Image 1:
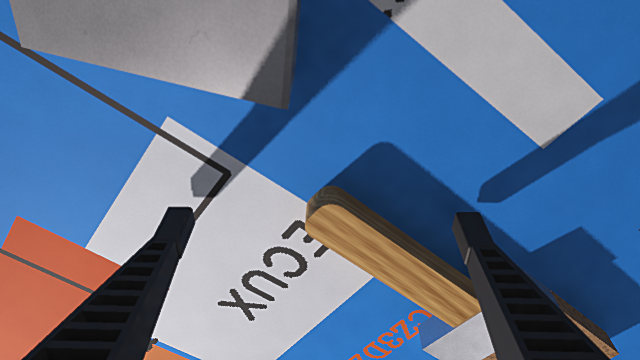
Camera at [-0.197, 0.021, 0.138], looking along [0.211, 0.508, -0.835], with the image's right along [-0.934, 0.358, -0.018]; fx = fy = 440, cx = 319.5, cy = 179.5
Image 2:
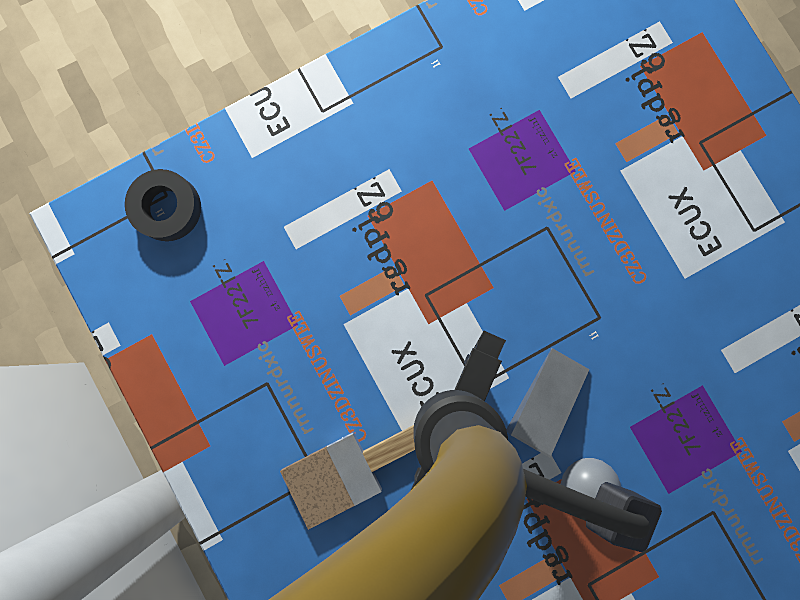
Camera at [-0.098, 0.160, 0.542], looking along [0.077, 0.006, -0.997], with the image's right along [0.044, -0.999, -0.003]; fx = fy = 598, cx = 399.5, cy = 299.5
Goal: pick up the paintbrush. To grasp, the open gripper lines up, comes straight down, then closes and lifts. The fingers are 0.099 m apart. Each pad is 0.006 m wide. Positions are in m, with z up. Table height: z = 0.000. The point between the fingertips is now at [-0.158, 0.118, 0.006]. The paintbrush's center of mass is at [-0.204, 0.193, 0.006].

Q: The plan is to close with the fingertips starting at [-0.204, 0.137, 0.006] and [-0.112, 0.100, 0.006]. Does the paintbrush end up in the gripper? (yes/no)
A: no
